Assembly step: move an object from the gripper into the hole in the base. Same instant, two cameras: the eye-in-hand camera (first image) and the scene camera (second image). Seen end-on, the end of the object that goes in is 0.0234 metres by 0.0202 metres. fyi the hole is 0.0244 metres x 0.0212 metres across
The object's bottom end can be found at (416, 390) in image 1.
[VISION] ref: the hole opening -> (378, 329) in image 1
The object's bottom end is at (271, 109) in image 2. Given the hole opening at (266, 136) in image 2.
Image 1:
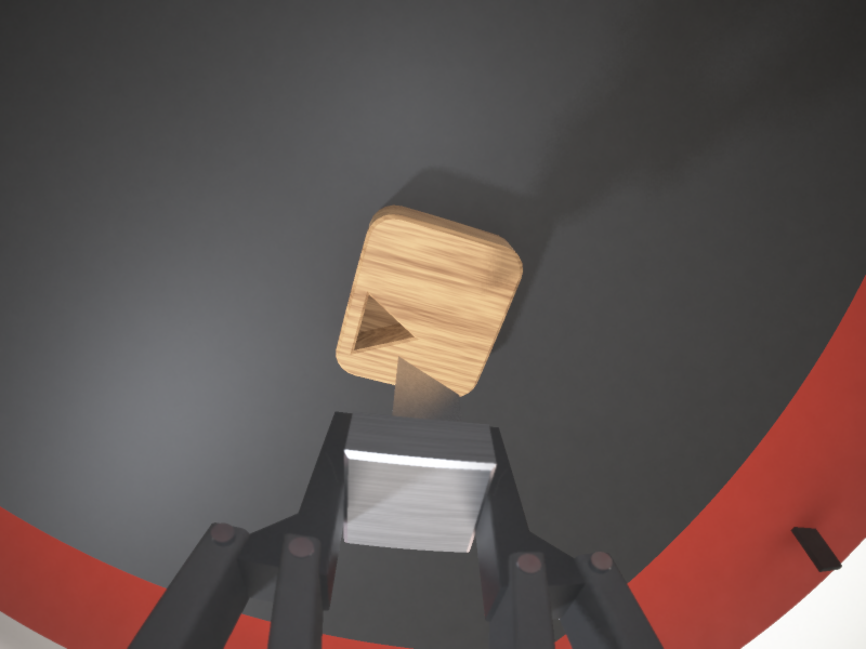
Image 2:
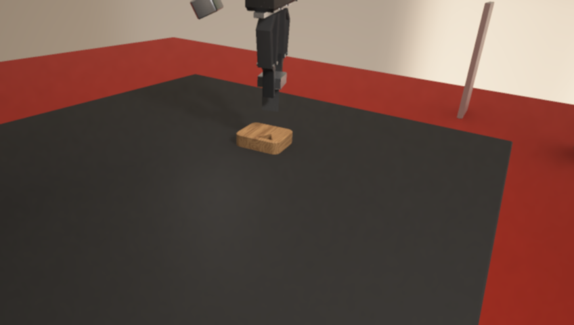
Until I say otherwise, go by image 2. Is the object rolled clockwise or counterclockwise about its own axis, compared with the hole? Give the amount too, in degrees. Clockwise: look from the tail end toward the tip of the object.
10 degrees counterclockwise
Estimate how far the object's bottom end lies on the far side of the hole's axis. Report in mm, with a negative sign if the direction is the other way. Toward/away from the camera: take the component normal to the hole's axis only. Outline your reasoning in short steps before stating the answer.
Image 2: tip at (271, 109), hole at (266, 136)
Image 1: tip at (416, 390), hole at (378, 329)
Let g be the gap along the axis, d the offset away from image 2's camera, and s the offset to the right in image 2
s ≈ 5.4 mm
In image 2 it looks 38.0 mm out along the axis: 0.93 g + 0.37 d = 38.0
In image 1 it looks 13.4 mm across the axis (right is positive): 0.96 d + 0.27 s = 13.4
Solving: g = 35.9 mm, d = 12.4 mm
So: 12.4
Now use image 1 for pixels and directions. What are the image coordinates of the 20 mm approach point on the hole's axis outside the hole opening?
(376, 355)
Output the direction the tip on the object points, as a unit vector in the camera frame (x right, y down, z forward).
[-0.02, -0.43, 0.90]
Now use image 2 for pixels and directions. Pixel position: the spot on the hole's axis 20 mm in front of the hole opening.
(266, 122)
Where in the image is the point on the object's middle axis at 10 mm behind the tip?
(271, 102)
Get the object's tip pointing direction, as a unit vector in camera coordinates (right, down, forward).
[-0.04, 0.88, 0.46]
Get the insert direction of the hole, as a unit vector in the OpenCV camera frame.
[-0.06, 0.90, 0.42]
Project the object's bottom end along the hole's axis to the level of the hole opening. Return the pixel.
(270, 133)
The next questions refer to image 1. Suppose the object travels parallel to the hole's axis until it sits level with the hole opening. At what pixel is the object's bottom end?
(413, 336)
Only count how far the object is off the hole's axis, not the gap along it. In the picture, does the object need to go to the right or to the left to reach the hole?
It needs to go to the left.
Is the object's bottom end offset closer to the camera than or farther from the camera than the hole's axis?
Farther
